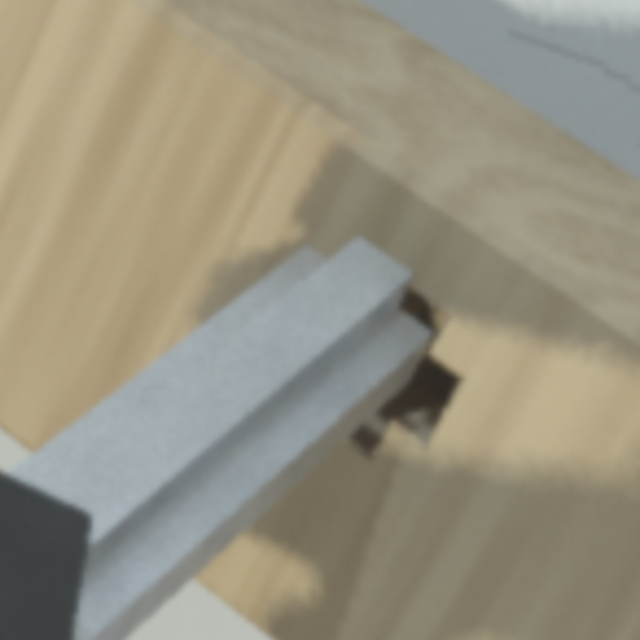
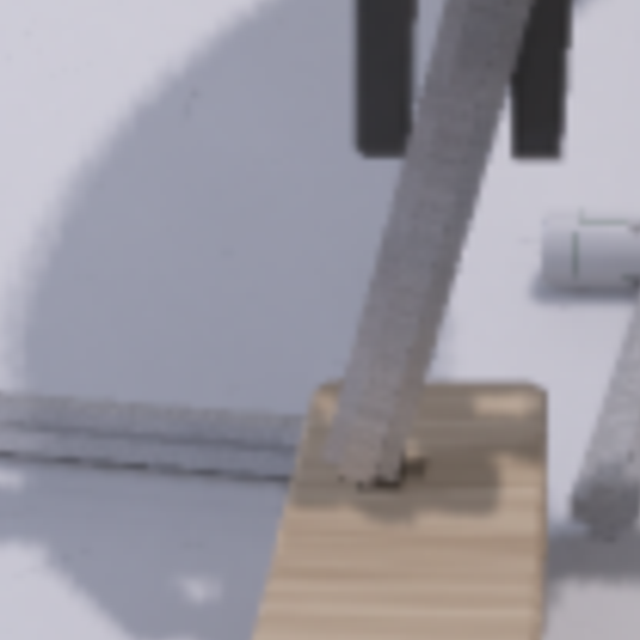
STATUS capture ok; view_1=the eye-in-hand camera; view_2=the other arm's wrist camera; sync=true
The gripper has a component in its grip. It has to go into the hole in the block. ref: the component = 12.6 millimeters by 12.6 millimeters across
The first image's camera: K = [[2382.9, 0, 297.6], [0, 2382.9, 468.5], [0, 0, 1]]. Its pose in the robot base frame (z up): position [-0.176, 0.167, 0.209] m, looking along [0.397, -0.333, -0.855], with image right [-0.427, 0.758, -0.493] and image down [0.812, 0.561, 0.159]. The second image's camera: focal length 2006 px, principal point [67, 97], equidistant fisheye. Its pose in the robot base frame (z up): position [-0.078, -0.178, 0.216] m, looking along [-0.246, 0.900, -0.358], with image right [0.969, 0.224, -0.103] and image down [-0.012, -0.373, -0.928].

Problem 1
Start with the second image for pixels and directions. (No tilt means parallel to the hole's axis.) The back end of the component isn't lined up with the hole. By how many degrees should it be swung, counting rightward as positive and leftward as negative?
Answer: -17°
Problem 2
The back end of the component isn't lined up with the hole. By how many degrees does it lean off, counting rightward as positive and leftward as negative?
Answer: +17°
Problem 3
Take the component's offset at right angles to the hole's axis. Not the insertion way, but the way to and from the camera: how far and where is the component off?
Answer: 2.3 mm too close to the camera
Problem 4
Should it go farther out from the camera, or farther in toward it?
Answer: Farther out from the camera, 2.3 mm.
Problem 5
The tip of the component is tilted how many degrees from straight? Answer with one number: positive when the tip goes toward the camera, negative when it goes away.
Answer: +6°
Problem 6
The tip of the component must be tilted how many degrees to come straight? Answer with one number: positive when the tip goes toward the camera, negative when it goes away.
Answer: -6°
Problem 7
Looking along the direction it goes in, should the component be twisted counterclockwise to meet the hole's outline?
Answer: Yes.
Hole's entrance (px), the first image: [376, 365]
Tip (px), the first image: [357, 313]
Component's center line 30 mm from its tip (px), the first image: [158, 480]
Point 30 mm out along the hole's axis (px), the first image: [180, 417]
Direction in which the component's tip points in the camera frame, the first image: [0.49, -0.44, 0.75]
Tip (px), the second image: [360, 464]
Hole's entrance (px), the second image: [383, 467]
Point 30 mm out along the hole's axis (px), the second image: [378, 308]
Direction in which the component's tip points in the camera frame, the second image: [-0.20, 0.93, 0.30]
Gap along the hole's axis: 2.2 mm
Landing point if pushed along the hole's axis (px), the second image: [360, 475]
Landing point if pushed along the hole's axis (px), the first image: [370, 311]
